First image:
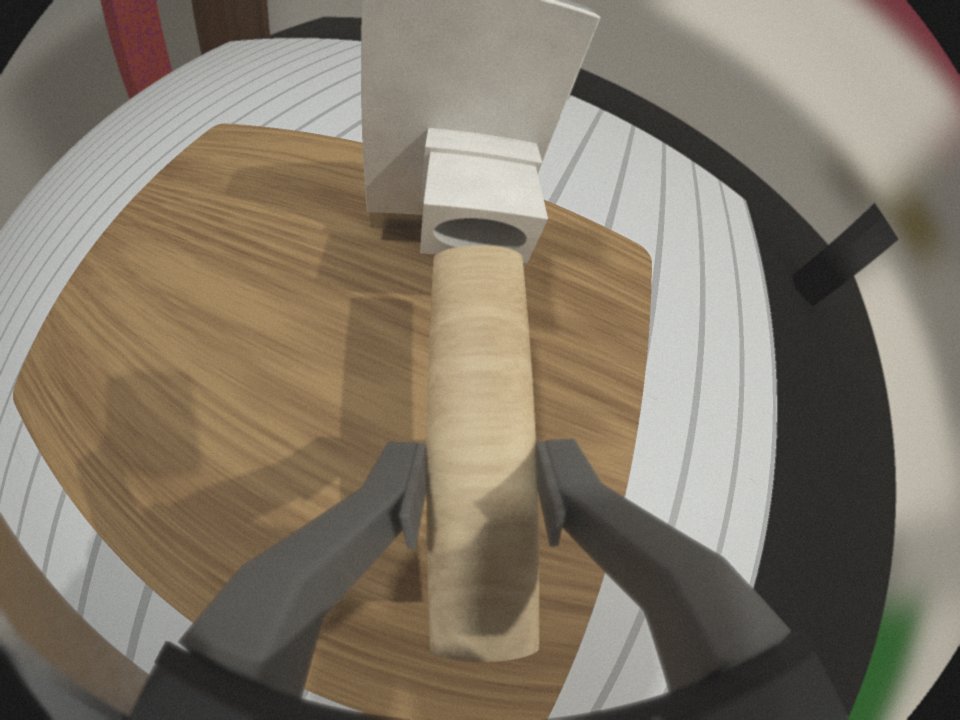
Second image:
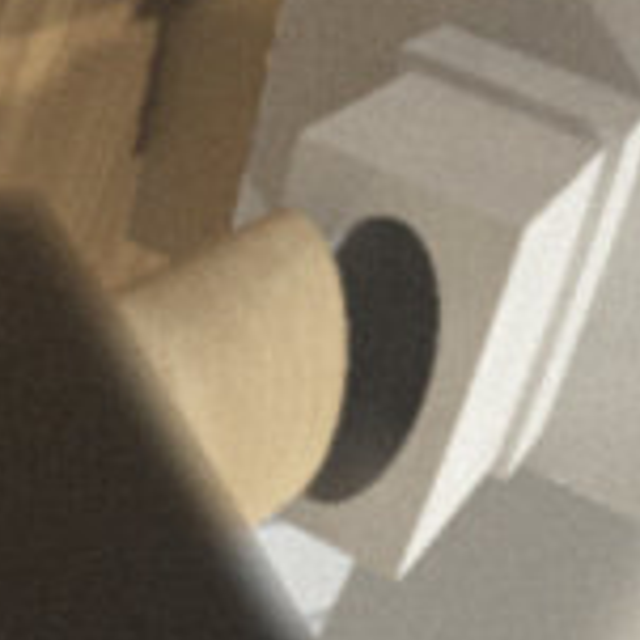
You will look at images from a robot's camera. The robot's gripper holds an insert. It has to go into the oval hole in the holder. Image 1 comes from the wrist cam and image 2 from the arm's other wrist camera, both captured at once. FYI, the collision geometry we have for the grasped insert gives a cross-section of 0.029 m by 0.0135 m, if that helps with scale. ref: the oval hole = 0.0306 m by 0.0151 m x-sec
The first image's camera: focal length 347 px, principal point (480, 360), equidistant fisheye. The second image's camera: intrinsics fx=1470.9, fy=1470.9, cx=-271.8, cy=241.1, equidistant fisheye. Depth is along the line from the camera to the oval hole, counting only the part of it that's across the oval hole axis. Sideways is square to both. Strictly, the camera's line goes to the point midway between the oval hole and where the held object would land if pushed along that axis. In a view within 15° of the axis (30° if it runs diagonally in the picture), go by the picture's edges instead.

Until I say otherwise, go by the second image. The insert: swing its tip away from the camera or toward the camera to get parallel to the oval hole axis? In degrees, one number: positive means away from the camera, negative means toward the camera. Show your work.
Tip at (278, 361)
10 mm back along its center line: (220, 398)
If it were straight, that would be at (227, 402)
The difference has a component of 3.0 px away from the camera
At about 9.4 px/mm, that's 3.0 / 9.4 = 0.3 mm
Its tail end leans asin(0.3 / 10) = 2° that way, so its tip points toward the camera
So: 2

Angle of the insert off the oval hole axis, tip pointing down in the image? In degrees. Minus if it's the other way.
3

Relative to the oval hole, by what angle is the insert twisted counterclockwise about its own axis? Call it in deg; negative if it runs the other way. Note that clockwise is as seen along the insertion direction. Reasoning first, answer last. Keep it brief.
Across its tip, its midline runs from (263, 498) to (291, 212)
Matched to the oval hole, that would run from (240, 486) to (318, 222)
So it's rolled about 11° counterclockwise
So: 11

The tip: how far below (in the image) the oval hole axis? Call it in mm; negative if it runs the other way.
-4.8

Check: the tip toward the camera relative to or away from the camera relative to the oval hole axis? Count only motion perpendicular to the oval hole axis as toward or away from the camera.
Away

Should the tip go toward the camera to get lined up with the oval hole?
Yes

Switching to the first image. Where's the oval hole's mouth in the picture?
(480, 235)

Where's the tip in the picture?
(478, 258)

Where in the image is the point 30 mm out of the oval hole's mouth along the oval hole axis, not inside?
(484, 314)

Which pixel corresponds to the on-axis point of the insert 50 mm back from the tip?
(480, 412)

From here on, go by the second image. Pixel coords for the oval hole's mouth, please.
(353, 367)

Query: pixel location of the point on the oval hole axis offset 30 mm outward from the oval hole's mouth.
(195, 505)

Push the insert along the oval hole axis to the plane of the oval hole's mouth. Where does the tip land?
(303, 341)

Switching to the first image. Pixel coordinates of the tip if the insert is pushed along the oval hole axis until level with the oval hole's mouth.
(477, 246)
